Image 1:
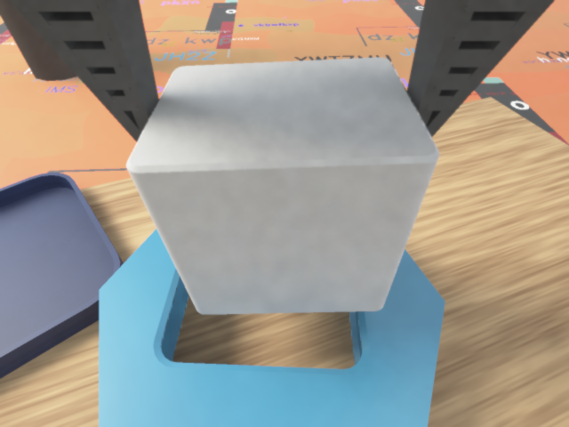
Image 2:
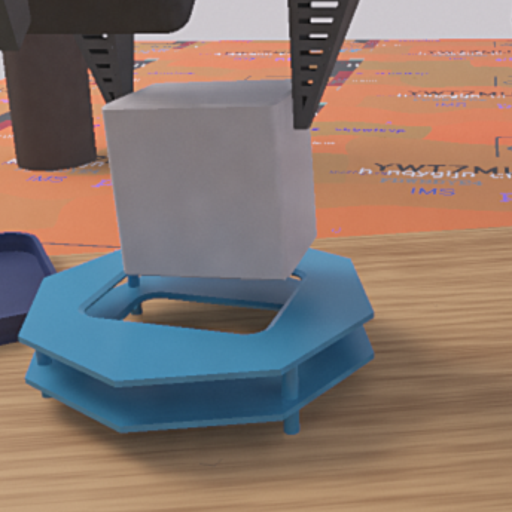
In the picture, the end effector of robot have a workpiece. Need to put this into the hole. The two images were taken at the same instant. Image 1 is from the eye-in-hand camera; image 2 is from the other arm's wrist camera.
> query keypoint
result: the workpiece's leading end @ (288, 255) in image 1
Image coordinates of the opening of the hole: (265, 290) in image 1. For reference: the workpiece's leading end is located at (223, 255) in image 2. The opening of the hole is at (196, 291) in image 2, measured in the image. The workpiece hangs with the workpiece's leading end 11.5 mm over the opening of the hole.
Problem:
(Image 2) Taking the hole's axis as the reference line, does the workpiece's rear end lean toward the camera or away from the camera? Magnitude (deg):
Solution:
away, 1 degree
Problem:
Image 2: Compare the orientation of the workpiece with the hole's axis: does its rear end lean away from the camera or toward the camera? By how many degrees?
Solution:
away, 1 degree
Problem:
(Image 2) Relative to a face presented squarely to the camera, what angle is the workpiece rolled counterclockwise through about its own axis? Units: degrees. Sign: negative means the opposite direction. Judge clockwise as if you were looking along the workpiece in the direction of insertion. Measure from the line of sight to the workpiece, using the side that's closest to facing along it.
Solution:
-21
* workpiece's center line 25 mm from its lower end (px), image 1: (285, 205)
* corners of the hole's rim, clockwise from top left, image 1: (191, 232), (349, 237), (365, 368), (154, 360)
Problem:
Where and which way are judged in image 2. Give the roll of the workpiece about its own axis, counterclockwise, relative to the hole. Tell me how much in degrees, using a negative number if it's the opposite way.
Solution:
2
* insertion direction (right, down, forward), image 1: [0.00, 0.67, 0.74]
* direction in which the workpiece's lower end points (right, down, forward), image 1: [0.04, 0.68, 0.73]
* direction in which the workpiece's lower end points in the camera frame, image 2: [0.08, 0.95, 0.31]
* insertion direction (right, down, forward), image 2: [0.04, 0.94, 0.33]
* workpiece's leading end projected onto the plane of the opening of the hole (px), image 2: (225, 284)
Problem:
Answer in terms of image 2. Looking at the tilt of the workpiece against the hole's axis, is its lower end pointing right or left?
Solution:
right
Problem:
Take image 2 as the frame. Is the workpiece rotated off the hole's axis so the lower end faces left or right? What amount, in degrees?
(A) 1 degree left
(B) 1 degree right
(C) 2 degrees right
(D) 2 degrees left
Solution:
C
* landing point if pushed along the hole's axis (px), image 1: (288, 272)
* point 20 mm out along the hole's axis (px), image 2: (192, 238)
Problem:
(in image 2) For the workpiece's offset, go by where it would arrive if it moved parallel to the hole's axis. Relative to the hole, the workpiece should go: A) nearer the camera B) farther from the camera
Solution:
A
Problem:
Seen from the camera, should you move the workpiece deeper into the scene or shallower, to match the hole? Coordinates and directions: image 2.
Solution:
Shallower
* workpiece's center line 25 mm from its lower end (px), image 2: (217, 187)
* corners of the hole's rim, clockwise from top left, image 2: (76, 312), (144, 257), (306, 271), (261, 333)
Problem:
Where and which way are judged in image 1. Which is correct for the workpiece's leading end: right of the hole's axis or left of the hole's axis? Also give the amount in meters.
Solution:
right, 0.009 m
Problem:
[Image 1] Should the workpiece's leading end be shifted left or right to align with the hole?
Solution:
left
